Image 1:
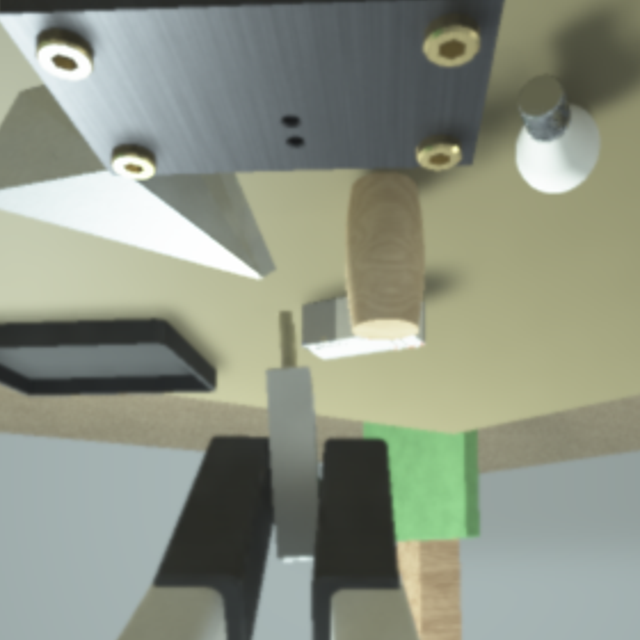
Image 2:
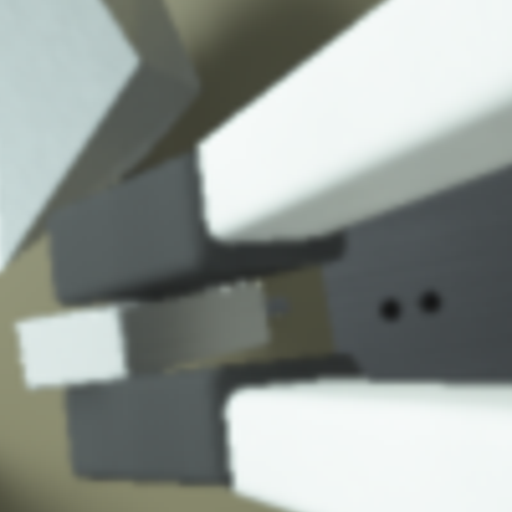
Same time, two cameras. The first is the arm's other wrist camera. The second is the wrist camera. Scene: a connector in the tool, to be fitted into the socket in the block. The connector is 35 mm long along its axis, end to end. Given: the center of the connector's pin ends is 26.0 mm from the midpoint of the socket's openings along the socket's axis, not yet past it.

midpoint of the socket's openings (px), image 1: (293, 132)
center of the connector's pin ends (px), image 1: (286, 318)
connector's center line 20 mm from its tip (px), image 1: (295, 452)
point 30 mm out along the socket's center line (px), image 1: (293, 333)
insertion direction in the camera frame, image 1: [-0.01, -0.99, 0.12]
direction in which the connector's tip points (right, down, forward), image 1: [-0.08, -0.99, 0.12]
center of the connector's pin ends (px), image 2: (259, 309)
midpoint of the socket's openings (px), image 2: (410, 306)
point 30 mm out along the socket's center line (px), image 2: (288, 318)
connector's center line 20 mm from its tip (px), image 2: (161, 330)
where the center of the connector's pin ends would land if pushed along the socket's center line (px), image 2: (367, 300)
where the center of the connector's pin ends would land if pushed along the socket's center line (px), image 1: (287, 152)
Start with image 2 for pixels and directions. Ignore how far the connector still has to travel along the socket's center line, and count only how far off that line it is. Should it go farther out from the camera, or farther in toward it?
Farther in toward the camera, 5.4 mm.
